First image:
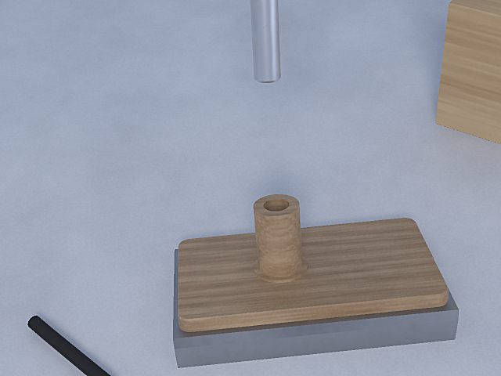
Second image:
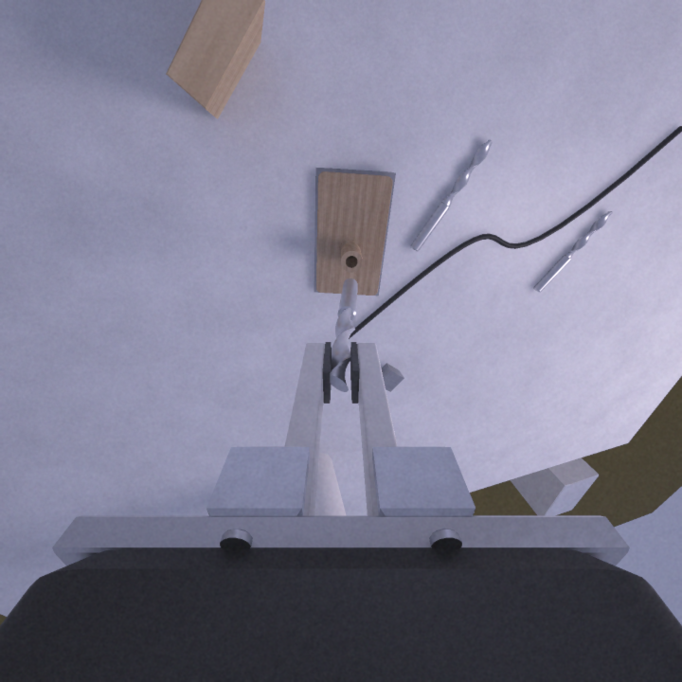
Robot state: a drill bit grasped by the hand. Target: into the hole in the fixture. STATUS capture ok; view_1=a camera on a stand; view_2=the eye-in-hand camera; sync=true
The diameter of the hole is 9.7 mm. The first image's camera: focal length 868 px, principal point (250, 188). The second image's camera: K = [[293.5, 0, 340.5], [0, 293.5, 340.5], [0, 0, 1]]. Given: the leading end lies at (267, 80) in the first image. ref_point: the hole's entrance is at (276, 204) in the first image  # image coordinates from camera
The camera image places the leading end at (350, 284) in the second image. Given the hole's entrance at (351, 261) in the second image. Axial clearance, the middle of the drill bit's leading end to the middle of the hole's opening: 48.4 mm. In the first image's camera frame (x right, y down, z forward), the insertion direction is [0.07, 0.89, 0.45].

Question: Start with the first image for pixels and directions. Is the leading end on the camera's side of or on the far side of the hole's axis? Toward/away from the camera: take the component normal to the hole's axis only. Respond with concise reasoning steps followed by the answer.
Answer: The first image: leading end at (267, 80), hole at (276, 204)
The second image: leading end at (350, 284), hole at (351, 261)
Let g be the gap along the axis, d the offset away from the first image's camera, and s the offset to the right in the first image
s ≈ -0.1 mm
In the first image it looks 43.7 mm out along the axis: 0.88 g + 0.47 d = 43.7
In the second image it looks -2.2 mm across the axis (right is positive): -0.97 d + 0.24 s = -2.2
Solving: g = 48.5 mm, d = 2.2 mm
So: far side
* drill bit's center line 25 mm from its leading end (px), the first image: (264, 8)
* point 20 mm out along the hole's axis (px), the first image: (273, 156)
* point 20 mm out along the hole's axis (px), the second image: (352, 270)
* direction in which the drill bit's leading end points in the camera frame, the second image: [0.07, -0.51, 0.86]
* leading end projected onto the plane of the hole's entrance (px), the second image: (348, 261)
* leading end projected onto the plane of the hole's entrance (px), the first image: (275, 202)
